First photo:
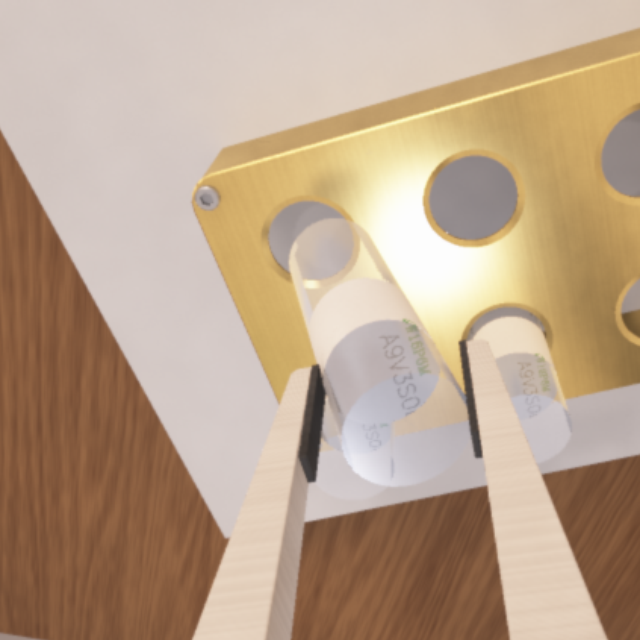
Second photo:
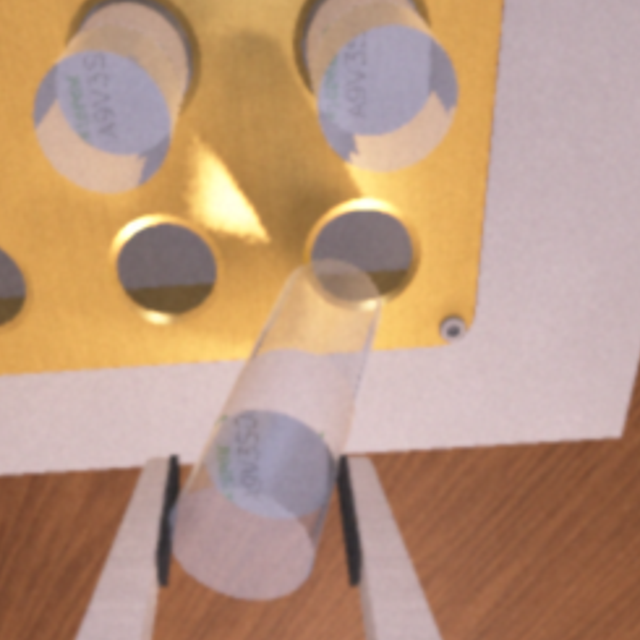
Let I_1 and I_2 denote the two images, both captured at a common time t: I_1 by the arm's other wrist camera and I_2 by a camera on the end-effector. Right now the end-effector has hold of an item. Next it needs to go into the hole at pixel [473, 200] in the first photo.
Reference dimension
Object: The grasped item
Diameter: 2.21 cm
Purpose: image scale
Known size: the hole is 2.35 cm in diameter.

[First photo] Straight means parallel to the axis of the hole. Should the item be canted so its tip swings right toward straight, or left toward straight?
Right
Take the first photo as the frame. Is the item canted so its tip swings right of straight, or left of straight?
Left
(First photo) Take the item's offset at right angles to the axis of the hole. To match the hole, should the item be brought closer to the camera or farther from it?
Closer
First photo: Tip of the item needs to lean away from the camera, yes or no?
No
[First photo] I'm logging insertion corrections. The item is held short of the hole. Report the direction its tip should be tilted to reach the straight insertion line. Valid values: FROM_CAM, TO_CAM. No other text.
TO_CAM
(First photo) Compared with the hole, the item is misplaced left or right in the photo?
Left
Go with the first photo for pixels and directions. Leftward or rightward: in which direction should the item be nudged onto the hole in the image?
Rightward
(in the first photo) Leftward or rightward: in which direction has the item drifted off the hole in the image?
Leftward
